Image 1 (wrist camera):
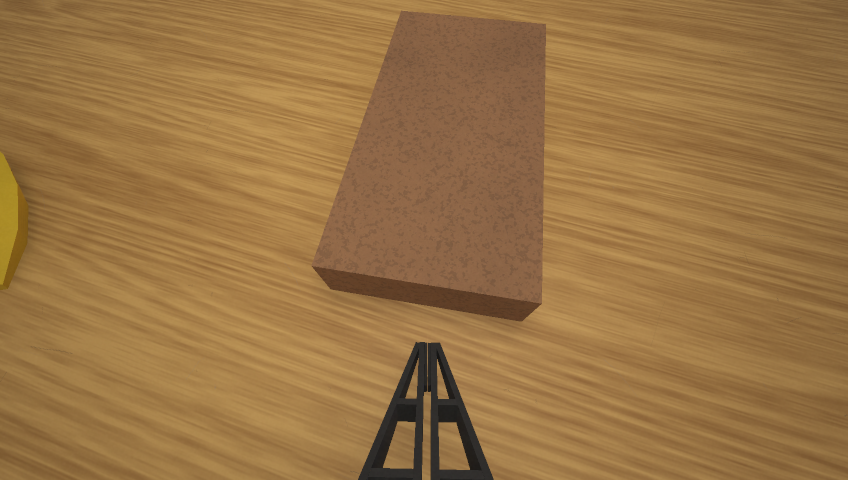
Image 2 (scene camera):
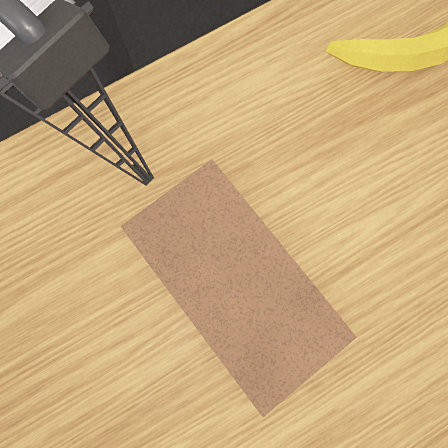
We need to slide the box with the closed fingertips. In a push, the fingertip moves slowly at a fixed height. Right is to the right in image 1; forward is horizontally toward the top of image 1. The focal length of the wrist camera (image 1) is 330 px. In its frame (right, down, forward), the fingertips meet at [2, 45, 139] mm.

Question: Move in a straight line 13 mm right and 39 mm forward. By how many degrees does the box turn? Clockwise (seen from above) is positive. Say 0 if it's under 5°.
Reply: 0

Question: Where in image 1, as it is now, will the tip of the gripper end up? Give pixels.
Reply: [454, 259]
